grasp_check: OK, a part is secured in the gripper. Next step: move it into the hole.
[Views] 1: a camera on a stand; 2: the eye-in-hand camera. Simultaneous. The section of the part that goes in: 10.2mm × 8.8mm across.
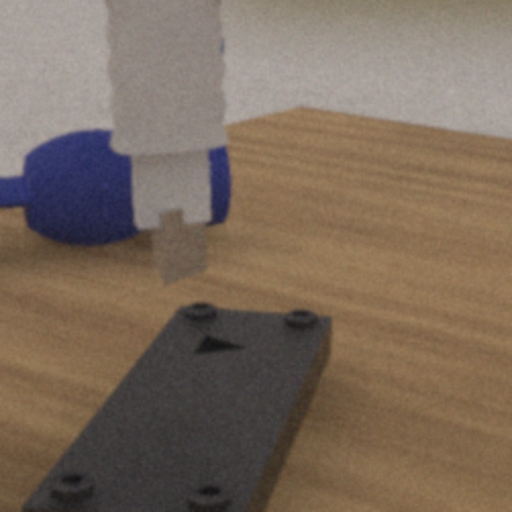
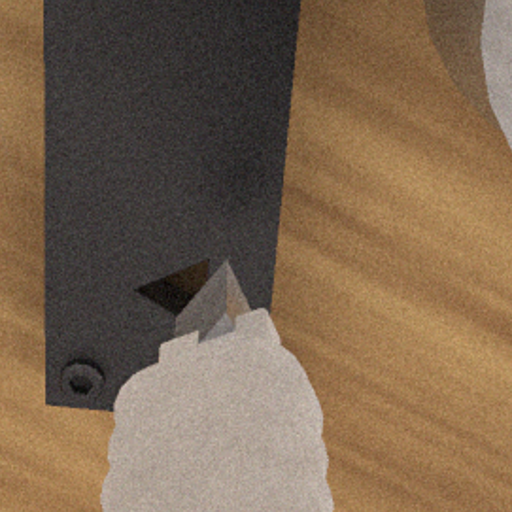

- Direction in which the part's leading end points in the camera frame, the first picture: [0.03, 0.99, 0.11]
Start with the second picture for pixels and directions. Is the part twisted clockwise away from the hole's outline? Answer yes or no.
No
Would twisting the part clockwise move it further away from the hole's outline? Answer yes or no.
No
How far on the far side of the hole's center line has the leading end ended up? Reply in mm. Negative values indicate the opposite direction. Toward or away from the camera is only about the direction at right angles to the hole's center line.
-9.4
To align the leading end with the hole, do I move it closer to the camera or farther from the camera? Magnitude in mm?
9.4 mm farther
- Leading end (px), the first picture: (175, 275)
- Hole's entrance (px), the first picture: (216, 345)
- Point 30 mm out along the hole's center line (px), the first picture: (220, 188)
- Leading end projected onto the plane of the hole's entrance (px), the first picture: (173, 360)
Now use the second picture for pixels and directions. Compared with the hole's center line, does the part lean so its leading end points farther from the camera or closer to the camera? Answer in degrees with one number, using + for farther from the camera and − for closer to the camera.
1
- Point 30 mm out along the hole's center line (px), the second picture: (155, 425)
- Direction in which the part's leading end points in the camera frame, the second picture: [0.02, -0.44, 0.90]
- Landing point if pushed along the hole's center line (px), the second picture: (228, 240)
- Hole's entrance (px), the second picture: (181, 294)
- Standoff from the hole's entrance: 15.9 mm
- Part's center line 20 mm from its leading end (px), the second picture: (219, 394)
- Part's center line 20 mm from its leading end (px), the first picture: (170, 166)
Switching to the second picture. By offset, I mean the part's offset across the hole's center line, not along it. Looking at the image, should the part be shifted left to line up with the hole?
Yes
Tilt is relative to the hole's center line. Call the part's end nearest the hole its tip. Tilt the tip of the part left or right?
Right
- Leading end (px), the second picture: (220, 300)
